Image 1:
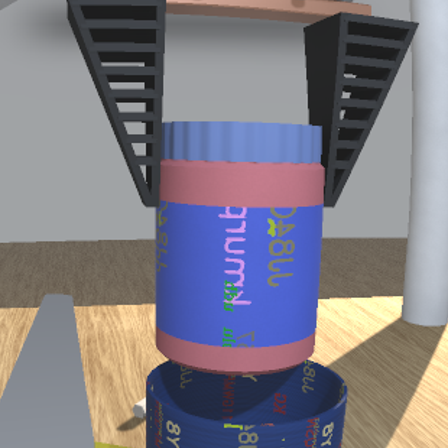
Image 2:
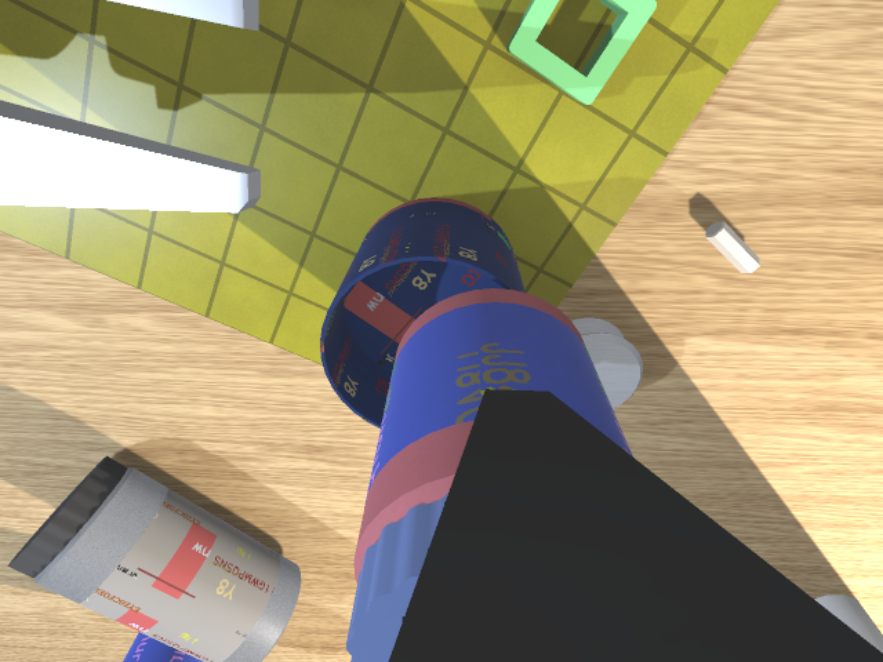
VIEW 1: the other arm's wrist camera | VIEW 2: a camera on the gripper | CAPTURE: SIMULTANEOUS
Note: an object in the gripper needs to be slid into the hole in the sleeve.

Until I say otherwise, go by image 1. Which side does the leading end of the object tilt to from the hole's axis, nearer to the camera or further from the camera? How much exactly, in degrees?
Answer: 0°
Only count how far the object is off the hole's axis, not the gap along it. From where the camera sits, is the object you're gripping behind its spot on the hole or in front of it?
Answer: Behind
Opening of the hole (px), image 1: (247, 382)
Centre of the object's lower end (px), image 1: (234, 348)
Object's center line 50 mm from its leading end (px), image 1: (239, 210)
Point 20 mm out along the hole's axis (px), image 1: (249, 325)
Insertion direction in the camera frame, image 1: [-0.01, 0.97, 0.24]
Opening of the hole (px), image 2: (428, 358)
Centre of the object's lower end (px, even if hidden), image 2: (489, 371)
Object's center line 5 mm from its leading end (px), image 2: (490, 381)
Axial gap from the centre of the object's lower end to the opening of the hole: 6 mm
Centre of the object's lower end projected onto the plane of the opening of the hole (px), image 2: (488, 361)
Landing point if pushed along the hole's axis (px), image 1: (234, 363)
